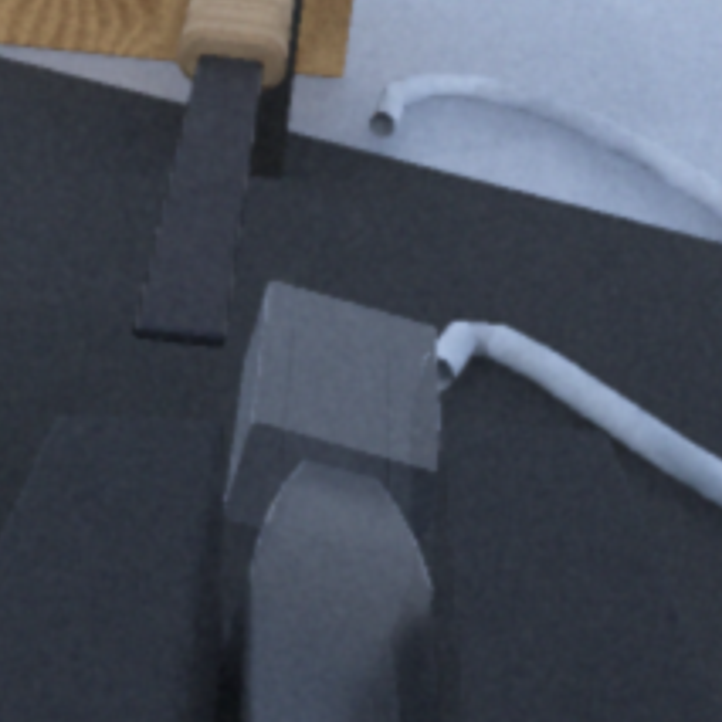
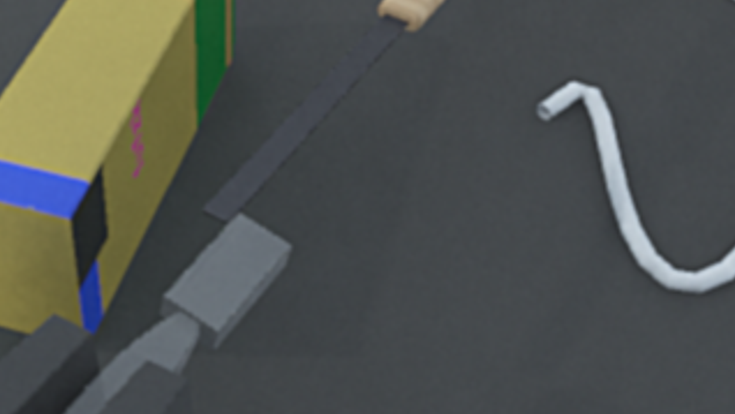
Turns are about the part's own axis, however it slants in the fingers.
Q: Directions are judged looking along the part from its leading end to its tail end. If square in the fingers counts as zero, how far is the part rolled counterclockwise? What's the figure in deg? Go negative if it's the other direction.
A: 15
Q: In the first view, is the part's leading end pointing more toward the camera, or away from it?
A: away
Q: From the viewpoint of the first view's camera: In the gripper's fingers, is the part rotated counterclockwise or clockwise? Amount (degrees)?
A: 15° clockwise
